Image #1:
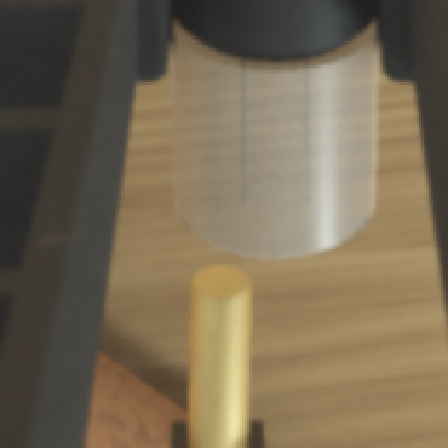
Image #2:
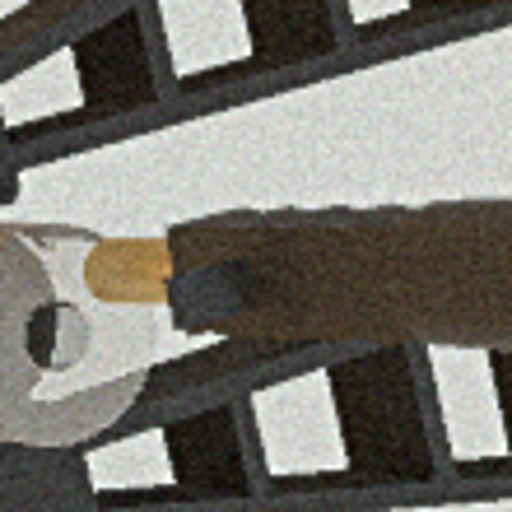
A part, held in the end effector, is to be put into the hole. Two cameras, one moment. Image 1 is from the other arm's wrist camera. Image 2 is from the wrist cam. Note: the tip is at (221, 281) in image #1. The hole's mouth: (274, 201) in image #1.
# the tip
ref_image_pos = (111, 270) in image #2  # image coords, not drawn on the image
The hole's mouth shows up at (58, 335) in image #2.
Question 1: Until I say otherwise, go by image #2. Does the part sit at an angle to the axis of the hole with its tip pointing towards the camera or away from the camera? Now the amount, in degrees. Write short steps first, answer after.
Tip at (111, 270)
30 mm back along its center line: (396, 272)
If it were straight, that would be at (382, 293)
The difference has a component of 12.1 px away from the camera
At about 17.32 px/mm, that's 12.1 / 17.32 = 0.7 mm
Its rear end leans asin(0.7 / 30) = 1° that way, so its tip points towards the camera
Final answer: Towards, 1 degree

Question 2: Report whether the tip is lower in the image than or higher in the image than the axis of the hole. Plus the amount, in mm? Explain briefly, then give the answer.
Tip at (111, 270), hole at (58, 335)
Gap along the axis ≈ 4.2 mm
Pushed straight in, it lands at (79, 267)
Its miss has a component of 69.0 px up in the image
Scale that way ≈ 17.32 px/mm
Offset = 69.0 / 17.32 = 4.0 mm
Final answer: Higher, 4.0 mm

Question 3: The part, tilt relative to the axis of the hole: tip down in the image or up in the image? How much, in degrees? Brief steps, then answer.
Tip at (111, 270)
30 mm back along its center line: (396, 272)
If it were straight, that would be at (382, 293)
The difference has a component of 21.6 px up in the image
At about 20.26 px/mm, that's 21.6 / 20.26 = 1.1 mm
Its rear end leans asin(1.1 / 30) = 2° that way, so its tip points down in the image
Final answer: Down, 2 degrees

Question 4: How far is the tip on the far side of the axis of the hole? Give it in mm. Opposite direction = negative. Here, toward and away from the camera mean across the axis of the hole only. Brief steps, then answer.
Image #2: tip at (111, 270), hole at (58, 335)
Image #1: tip at (221, 281), hole at (274, 201)
Let g be the gap along the axis, d the offset away from image #2's camera, and s the offset downward in image #2
s ≈ -4.0 mm
In image #2 it looks 2.5 mm out along the axis: 0.43 g + 0.9 d + 0.02 s = 2.5
In image #1 it looks 4.8 mm out along the axis: 0.84 g + 0.5 d - 0.2 s = 4.8
Solving: g = 4.3 mm, d = 0.8 mm
Final answer: 0.8
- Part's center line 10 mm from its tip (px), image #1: (218, 421)
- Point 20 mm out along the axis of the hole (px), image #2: (222, 355)
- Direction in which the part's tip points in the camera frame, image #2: [-0.60, 0.05, 0.80]
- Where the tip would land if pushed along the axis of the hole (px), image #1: (220, 222)

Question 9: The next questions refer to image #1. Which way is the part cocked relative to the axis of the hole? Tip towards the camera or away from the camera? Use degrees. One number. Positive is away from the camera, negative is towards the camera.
2

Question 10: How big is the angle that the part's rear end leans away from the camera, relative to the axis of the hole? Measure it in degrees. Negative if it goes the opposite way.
-2

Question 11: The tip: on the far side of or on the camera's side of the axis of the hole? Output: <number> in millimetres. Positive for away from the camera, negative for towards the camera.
-2.2

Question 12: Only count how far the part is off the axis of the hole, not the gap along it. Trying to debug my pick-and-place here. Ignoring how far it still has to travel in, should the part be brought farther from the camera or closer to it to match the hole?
Farther
